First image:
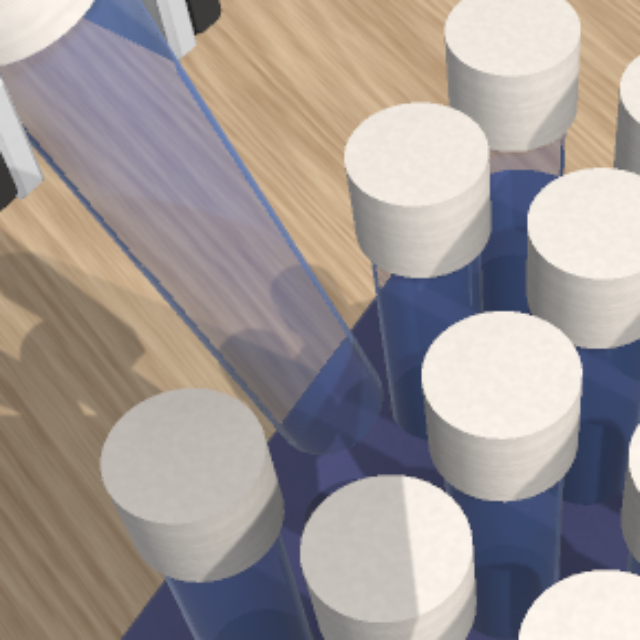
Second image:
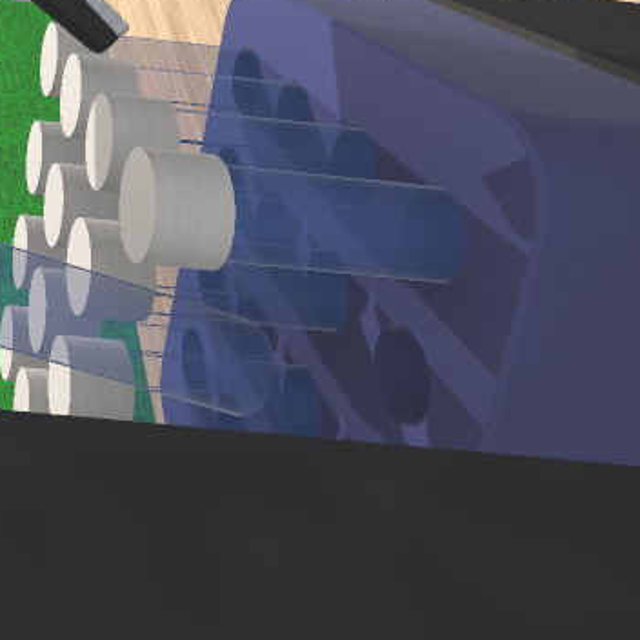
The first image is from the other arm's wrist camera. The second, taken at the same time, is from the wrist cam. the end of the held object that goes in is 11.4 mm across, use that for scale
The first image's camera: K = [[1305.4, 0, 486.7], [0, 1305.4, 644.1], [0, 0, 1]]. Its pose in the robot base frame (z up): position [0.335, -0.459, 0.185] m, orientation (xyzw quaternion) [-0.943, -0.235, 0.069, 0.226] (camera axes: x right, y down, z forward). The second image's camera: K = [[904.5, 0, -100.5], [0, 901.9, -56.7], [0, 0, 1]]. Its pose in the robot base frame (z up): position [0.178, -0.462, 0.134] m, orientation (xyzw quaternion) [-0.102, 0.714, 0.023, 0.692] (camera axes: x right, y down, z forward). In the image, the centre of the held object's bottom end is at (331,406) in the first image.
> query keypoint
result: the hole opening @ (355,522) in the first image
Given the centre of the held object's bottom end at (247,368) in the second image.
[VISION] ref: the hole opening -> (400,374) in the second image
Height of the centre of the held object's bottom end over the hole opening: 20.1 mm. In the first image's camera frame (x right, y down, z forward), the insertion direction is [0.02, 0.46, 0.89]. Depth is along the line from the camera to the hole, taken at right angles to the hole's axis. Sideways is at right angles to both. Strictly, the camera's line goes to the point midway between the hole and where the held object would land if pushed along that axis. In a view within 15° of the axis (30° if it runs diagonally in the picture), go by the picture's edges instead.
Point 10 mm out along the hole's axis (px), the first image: (345,471)
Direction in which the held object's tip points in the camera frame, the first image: [0.22, 0.28, 0.93]
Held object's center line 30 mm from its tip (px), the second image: (32,303)
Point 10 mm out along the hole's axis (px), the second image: (324,367)
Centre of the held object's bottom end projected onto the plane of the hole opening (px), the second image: (402,382)
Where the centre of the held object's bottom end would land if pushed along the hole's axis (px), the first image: (354,515)
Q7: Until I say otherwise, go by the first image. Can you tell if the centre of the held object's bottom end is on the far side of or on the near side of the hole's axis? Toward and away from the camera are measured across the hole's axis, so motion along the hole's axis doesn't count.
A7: Far side
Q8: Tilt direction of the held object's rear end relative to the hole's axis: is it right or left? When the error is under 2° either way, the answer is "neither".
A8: Left
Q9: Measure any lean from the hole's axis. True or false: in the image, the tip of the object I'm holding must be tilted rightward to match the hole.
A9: False
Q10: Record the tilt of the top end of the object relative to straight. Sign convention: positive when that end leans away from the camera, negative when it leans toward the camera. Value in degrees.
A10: -8°
